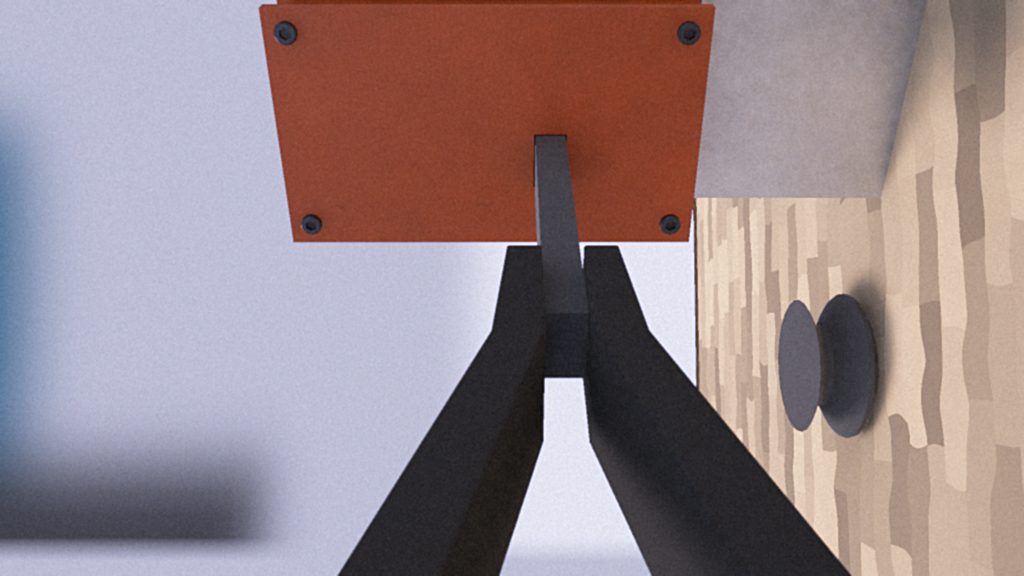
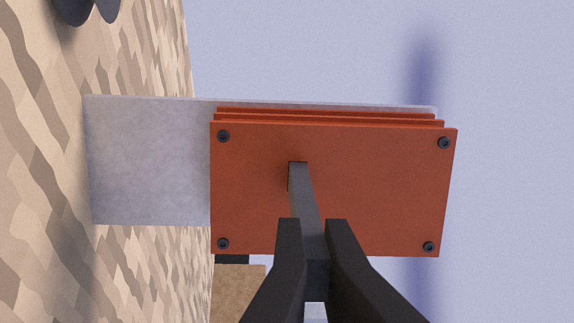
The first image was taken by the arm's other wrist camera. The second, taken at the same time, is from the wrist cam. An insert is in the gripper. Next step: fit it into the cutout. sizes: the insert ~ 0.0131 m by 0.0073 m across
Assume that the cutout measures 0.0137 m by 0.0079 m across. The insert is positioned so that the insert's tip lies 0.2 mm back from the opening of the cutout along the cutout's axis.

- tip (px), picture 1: [549, 161]
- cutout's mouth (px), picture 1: [549, 161]
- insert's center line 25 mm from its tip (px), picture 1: [553, 205]
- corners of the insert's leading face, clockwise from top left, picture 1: [535, 136], [565, 136], [564, 186], [534, 186]
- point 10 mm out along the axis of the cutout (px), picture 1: [551, 177]
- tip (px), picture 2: [297, 176]
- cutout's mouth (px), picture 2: [297, 176]
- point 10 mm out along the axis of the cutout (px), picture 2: [298, 185]
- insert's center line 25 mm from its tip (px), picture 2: [301, 200]
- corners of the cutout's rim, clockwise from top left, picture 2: [288, 161], [307, 161], [305, 192], [287, 191]
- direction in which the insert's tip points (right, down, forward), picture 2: [-0.05, -0.31, 0.95]
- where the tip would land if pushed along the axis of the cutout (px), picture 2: [297, 176]
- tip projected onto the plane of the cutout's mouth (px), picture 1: [549, 161]
